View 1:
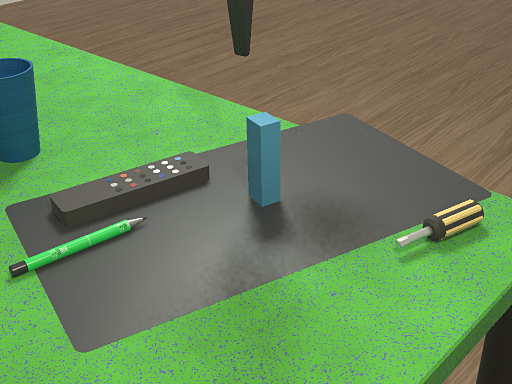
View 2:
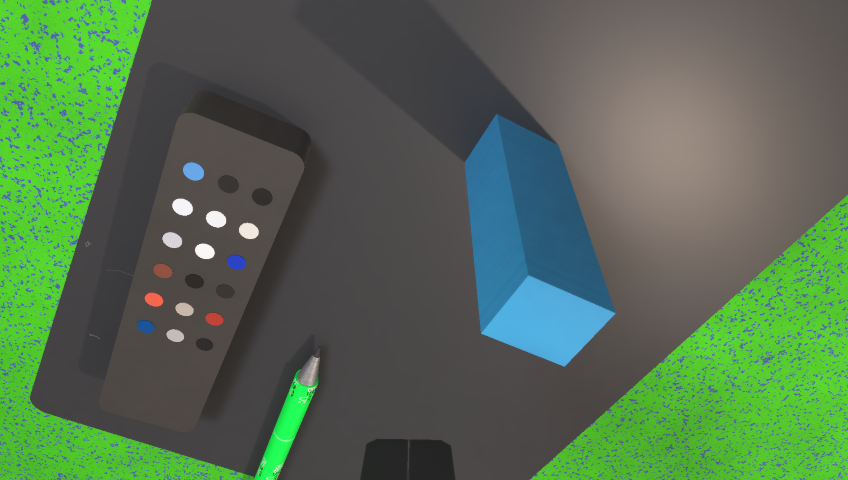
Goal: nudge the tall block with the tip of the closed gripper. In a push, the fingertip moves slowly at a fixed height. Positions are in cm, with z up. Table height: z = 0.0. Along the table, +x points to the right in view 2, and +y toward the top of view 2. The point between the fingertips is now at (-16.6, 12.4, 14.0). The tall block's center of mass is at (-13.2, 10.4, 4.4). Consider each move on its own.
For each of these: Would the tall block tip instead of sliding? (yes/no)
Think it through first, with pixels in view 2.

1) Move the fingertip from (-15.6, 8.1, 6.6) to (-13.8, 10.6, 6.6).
Center of mass: (526, 224)
Path: (447, 327) to (513, 264)
The push is 6.6 cm up, and the edge of the base is 1.3 cm past the center of mass.
Tipping takes table friction over about 0.2, and most tables have more.
Answer: yes

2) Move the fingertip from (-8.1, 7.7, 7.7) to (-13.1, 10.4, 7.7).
Center of mass: (526, 224)
Path: (705, 364) to (545, 296)
The push is 7.7 cm up, and the edge of the base is 1.3 cm past the center of mass.
Tipping takes table friction over about 0.2, and most tables have more.
Answer: yes
